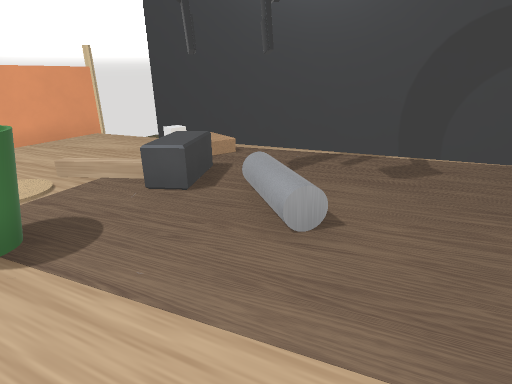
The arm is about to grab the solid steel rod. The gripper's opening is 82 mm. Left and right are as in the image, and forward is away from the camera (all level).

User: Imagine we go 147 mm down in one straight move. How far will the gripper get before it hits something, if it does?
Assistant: About 129 mm
